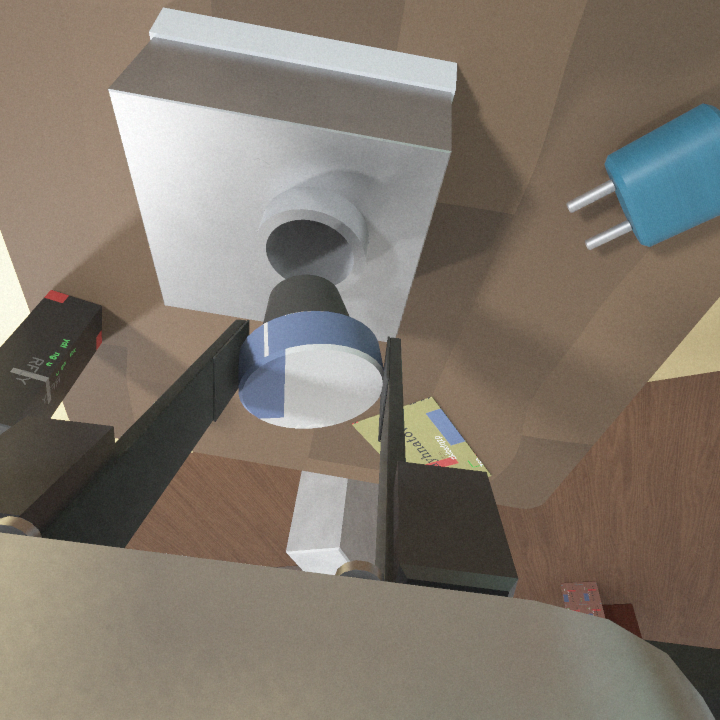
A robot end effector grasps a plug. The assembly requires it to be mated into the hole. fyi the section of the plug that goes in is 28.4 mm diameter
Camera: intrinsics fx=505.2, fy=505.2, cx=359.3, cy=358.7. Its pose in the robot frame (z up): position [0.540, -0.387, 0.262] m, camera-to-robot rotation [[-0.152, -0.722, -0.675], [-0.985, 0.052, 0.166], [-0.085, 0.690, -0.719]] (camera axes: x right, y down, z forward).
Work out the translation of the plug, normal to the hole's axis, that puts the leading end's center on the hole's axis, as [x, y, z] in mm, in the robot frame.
[4.3, 0.0, 0.6]

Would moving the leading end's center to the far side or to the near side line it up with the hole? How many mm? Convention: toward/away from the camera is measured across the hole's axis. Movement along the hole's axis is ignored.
Near side, 3.9 mm

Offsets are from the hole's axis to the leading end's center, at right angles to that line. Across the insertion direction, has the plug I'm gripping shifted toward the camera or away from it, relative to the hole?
It has shifted away from the camera.

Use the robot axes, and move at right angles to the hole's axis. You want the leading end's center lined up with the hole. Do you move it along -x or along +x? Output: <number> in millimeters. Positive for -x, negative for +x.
-4.3

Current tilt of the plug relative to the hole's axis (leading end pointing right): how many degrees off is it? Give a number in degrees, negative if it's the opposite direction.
-13.6

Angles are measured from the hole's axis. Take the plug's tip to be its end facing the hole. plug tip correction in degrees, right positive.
13.6

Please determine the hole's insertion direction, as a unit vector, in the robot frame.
[0.14, -0.04, -0.99]
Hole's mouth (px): [309, 256]
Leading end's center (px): [304, 300]
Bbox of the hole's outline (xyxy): [266, 219, 353, 288]
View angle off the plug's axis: 46.2°
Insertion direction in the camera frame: [0.11, -0.79, 0.61]
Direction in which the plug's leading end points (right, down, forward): [-0.14, -0.79, 0.60]
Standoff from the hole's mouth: 15.7 mm
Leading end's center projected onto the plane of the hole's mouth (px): [312, 266]
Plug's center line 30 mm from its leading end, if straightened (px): [286, 379]
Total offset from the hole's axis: 4.3 mm
